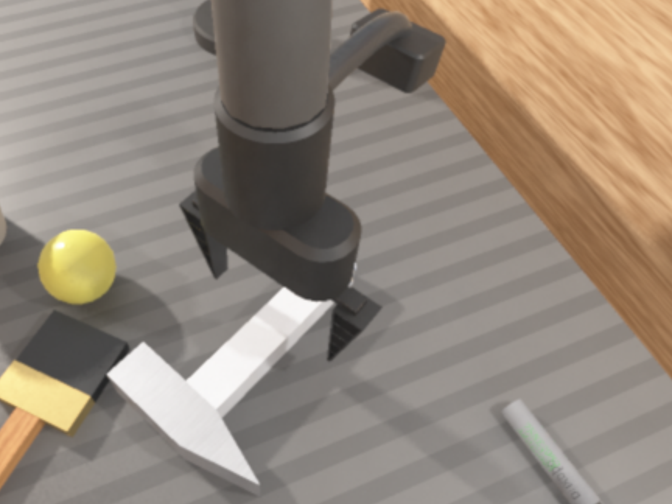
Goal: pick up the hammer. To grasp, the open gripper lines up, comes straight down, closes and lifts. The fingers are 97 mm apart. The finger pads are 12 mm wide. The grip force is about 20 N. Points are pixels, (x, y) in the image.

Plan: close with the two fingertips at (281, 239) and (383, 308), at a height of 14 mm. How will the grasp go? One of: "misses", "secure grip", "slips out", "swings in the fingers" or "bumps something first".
swings in the fingers
